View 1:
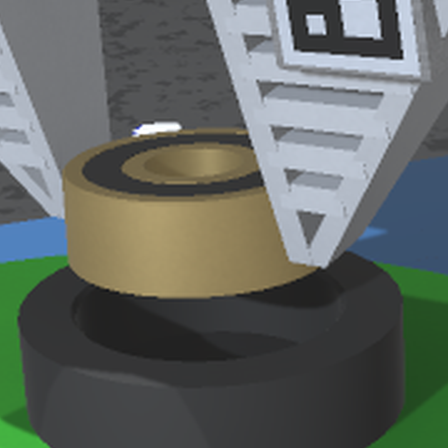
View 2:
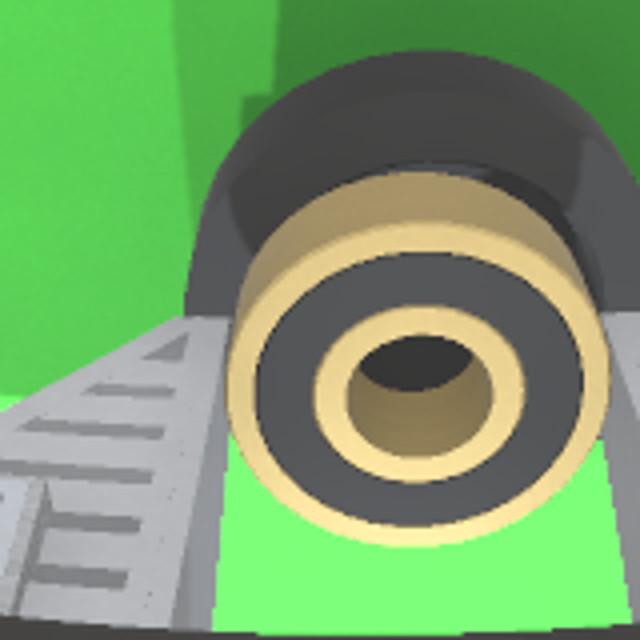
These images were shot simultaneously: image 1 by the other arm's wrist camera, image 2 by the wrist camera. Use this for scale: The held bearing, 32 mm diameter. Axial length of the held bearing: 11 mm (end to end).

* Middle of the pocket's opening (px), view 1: [206, 302]
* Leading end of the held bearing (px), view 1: [198, 250]
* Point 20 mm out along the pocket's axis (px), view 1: [197, 146]
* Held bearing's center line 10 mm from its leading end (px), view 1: [194, 172]
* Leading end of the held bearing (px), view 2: [412, 335]
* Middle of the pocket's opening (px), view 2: [430, 319]
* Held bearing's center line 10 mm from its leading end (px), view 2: [418, 390]
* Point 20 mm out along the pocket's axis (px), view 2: [450, 437]
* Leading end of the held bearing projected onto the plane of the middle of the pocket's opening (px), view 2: [408, 305]
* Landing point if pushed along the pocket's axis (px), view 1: [201, 294]

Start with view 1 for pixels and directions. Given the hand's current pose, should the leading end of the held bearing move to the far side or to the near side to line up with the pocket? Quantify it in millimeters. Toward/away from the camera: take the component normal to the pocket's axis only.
2.6 mm to the near side

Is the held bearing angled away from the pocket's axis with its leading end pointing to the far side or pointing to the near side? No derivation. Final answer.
Near side

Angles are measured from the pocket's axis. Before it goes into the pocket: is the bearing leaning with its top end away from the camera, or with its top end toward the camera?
away

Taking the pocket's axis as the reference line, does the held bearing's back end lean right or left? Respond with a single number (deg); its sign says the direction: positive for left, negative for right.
-1

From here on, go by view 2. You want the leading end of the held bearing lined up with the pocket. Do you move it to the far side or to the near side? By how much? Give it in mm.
1.9 mm to the far side
